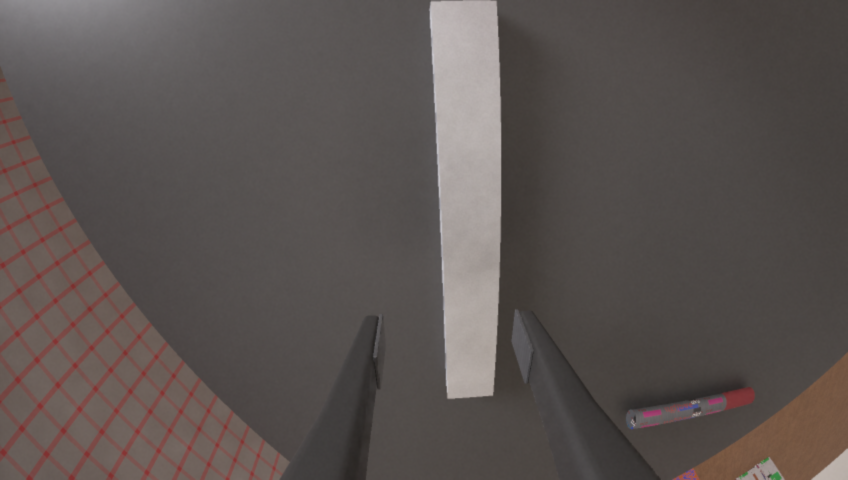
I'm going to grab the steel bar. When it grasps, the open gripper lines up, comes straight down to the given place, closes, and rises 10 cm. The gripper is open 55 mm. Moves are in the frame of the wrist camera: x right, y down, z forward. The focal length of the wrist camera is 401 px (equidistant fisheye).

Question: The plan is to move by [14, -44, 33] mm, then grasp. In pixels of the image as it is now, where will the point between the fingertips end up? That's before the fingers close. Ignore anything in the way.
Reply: [473, 226]

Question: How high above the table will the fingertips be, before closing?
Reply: 8 mm

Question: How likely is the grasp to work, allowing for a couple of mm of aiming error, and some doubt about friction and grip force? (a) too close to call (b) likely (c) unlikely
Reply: b
